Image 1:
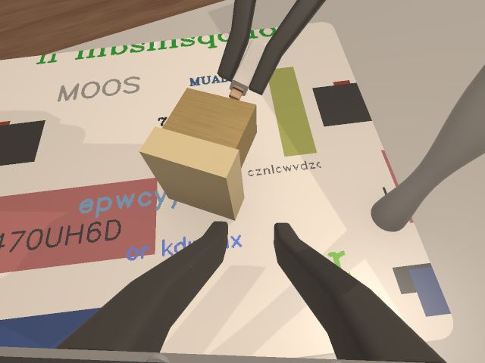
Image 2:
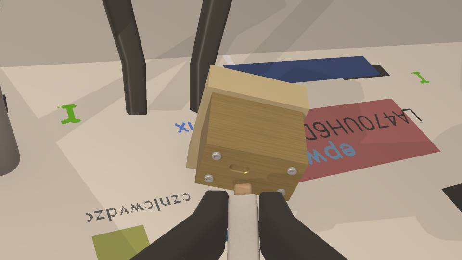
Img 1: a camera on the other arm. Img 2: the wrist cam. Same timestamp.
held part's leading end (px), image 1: (234, 98)
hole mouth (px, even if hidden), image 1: (230, 110)
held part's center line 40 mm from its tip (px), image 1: (253, 55)
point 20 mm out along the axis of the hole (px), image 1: (242, 88)
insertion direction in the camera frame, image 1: [-0.35, 0.83, -0.43]
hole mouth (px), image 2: (239, 168)
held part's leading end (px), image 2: (242, 185)
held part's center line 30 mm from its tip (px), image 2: (243, 248)
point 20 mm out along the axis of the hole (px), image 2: (238, 206)
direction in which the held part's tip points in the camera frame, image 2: [0.01, -0.67, 0.74]
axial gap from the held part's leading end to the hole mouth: 9.7 mm
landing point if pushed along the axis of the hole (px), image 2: (243, 168)
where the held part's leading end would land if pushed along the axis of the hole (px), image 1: (228, 109)
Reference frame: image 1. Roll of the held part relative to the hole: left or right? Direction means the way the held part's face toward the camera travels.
right
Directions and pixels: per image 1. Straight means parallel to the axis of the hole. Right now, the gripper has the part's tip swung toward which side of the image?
Right
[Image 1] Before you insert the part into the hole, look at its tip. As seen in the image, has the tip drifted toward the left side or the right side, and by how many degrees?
The right side, 2 degrees
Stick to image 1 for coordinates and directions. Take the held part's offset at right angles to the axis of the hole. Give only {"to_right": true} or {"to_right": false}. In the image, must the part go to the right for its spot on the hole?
{"to_right": true}
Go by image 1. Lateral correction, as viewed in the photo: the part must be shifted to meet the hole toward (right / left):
Right
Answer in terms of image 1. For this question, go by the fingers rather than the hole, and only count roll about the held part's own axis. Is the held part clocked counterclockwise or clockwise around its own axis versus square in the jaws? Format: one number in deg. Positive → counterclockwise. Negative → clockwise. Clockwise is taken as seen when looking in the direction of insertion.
+5
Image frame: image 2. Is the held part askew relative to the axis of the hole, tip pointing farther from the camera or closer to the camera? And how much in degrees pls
farther, 1 deg
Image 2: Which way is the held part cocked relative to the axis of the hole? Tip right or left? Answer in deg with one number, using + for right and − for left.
-2
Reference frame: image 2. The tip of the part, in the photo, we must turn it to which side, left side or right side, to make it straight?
right
